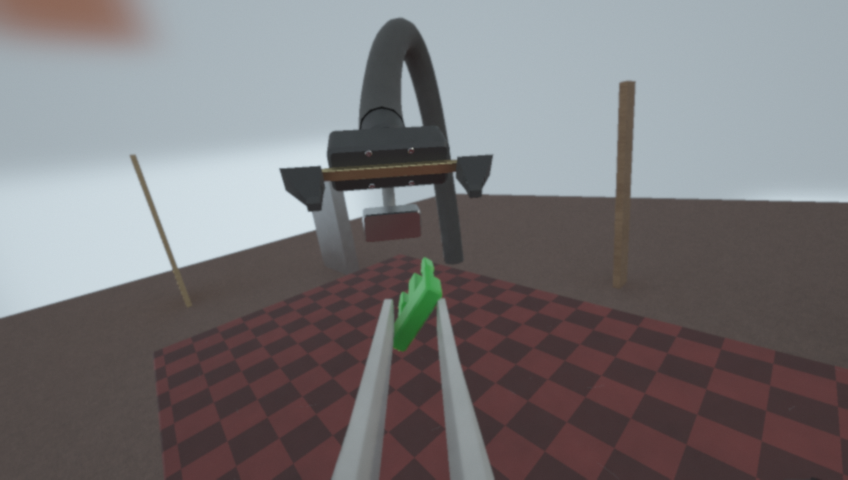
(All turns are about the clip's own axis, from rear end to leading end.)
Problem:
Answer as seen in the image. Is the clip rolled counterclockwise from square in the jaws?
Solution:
no
